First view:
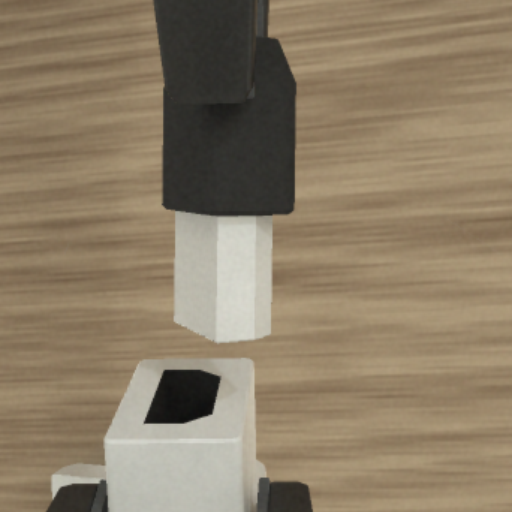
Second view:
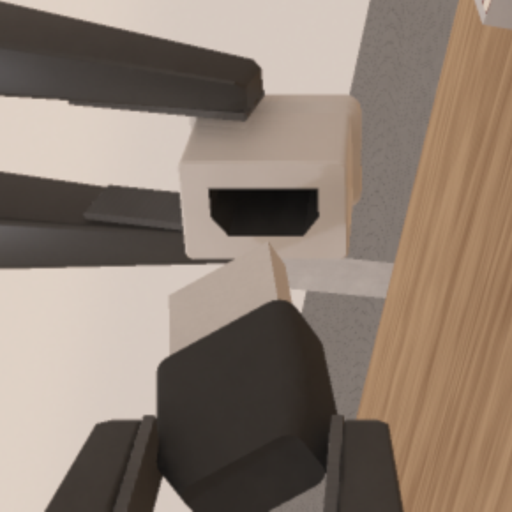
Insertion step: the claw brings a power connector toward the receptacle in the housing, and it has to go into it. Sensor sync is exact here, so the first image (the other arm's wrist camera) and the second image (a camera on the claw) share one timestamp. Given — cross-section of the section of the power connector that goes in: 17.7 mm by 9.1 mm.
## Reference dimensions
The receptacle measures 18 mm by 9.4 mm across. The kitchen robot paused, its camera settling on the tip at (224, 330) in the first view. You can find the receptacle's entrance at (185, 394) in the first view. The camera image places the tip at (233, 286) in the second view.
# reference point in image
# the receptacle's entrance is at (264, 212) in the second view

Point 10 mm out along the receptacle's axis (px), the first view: (183, 331)
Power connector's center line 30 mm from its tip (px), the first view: (226, 119)
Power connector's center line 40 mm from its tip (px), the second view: (253, 479)
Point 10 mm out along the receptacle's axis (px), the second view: (257, 246)
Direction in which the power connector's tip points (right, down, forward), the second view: [-0.21, -0.43, 0.88]
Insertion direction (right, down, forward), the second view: [-0.01, -0.42, 0.91]
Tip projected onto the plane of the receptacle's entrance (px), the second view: (243, 245)
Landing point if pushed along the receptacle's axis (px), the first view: (226, 406)

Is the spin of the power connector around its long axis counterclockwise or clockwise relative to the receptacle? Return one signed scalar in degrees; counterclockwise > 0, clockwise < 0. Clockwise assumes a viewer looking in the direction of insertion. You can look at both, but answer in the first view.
27

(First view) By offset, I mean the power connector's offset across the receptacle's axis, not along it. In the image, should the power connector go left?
Yes

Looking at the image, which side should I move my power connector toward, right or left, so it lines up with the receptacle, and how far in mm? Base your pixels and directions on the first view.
Left, 6 mm

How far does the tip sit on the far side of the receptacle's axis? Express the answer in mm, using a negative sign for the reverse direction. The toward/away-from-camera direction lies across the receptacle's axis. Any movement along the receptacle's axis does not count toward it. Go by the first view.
-5

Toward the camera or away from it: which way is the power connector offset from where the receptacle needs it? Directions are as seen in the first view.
Toward

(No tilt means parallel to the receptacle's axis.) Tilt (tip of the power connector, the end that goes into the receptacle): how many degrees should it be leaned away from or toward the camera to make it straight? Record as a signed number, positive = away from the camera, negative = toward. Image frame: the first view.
11°

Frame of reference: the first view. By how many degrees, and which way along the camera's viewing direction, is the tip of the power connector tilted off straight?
11° toward the camera

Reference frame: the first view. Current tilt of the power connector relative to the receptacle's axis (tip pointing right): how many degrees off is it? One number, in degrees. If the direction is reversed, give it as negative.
-3

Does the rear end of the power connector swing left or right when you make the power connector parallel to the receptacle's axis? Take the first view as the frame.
Left
